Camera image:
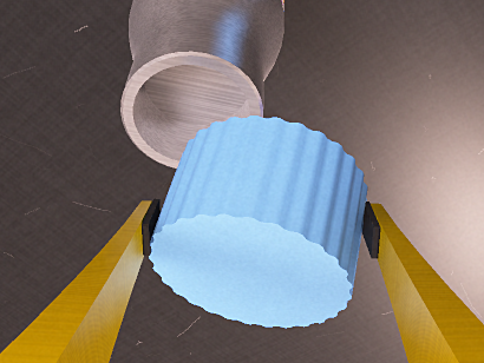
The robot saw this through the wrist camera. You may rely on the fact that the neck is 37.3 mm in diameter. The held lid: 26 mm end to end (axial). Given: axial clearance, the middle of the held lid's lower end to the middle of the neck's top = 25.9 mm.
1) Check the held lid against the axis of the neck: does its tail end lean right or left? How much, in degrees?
Left, 10°
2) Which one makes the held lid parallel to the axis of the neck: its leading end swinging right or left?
Left
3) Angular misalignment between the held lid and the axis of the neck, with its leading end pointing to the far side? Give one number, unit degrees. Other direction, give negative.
-13
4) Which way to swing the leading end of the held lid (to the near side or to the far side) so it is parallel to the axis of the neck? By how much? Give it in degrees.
Far side, 13°
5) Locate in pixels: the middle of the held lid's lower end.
x=273, y=183
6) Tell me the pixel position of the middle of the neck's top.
x=191, y=116
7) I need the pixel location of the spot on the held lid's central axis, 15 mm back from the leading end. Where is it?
x=259, y=236
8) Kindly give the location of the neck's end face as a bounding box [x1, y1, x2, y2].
[122, 55, 260, 170]
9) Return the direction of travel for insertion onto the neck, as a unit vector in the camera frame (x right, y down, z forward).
[0.02, -0.68, 0.73]
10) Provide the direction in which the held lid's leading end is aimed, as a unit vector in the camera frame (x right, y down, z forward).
[0.22, -0.80, 0.55]
